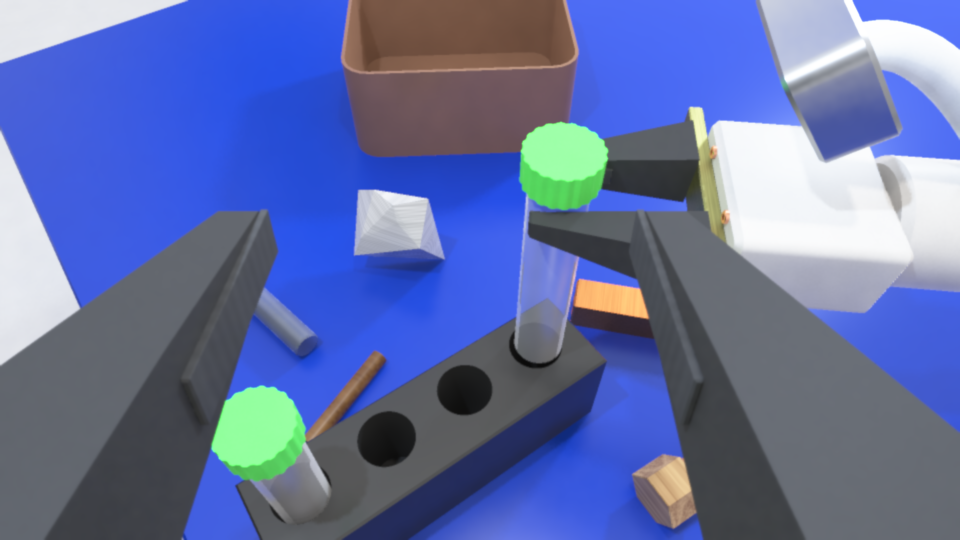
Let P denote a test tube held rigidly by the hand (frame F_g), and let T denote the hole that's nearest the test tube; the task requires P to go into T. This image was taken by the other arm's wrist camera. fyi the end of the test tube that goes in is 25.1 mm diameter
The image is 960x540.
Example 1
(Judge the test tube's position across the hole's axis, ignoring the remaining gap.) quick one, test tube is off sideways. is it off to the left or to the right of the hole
to the right
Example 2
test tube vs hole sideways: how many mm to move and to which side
1.2 mm, left
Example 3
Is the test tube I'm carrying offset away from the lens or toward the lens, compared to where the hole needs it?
It's offset away from the lens.
